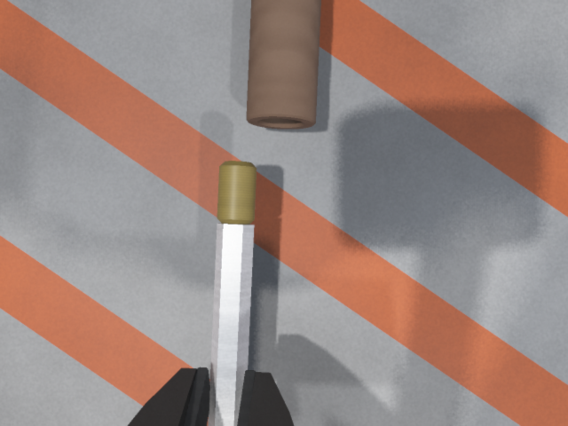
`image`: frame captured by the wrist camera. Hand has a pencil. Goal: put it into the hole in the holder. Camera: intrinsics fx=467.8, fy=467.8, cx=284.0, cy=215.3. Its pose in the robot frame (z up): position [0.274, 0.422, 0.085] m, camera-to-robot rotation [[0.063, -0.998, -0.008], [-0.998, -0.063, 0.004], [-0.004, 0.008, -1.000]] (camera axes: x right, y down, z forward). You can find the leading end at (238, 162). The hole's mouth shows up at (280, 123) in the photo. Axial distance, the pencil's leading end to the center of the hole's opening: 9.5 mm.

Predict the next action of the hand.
Move the pencil 0.0085 m right and 0.0062 m away from the camera. Then guide it straight in.
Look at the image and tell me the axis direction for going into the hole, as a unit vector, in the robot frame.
[1.00, 0.02, 0.00]
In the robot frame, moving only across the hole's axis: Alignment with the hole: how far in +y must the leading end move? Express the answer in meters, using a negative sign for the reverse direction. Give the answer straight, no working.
-0.0081
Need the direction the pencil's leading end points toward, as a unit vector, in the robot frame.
[1.00, 0.02, 0.00]
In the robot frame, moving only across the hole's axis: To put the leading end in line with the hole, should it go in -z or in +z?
-z
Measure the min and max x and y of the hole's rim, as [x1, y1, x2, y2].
[260, 119, 301, 127]
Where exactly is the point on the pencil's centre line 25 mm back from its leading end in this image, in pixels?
(232, 286)
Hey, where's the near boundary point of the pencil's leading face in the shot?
(237, 160)
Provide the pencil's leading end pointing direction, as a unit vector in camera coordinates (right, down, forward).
[0.05, -1.00, -0.01]
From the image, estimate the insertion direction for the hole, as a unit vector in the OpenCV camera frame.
[0.04, -1.00, -0.01]
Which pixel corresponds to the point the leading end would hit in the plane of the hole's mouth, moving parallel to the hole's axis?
(240, 115)
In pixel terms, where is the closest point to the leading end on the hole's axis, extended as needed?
(278, 167)
